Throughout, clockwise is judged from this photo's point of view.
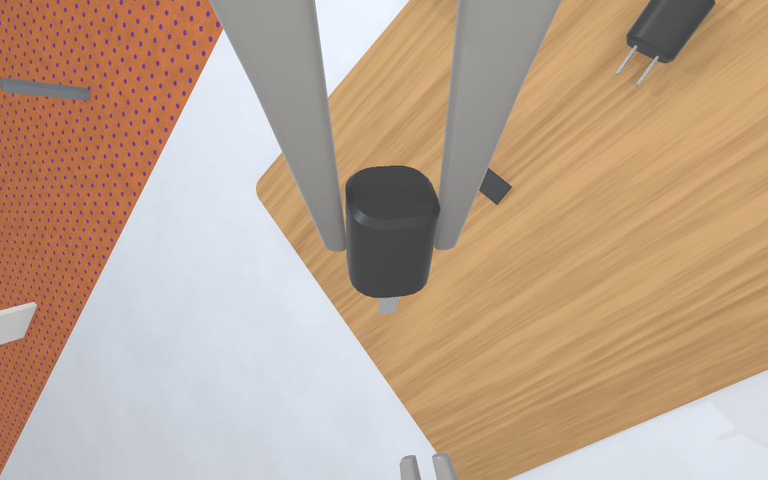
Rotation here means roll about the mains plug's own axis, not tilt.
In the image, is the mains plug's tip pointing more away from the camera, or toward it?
away
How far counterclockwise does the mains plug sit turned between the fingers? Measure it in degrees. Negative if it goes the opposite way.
+9
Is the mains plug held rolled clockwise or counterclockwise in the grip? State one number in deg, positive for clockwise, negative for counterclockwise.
-9
